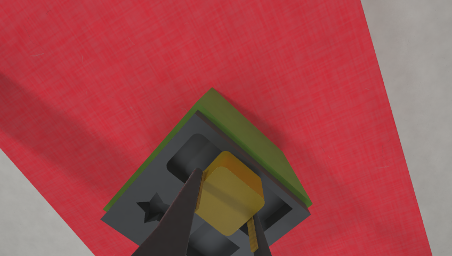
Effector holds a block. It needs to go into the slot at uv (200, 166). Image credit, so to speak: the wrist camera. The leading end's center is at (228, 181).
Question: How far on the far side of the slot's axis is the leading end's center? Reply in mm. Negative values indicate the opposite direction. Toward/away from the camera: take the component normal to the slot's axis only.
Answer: +8.1
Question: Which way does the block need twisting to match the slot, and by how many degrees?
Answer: Clockwise, 2°
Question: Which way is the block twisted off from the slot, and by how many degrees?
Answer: Counterclockwise, 2°
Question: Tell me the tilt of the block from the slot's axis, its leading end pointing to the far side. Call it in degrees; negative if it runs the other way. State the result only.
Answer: +2
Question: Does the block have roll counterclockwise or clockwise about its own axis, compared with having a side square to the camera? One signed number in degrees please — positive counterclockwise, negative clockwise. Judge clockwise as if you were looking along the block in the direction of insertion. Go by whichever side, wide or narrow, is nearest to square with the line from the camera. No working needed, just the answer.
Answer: -33
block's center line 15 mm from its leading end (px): (226, 192)
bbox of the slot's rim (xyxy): [163, 130, 238, 198]
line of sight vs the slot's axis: 29 deg
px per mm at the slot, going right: 1.3
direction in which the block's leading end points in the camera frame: [0.09, -0.25, 0.96]
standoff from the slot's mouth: 1.5 mm
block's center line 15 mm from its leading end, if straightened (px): (227, 193)
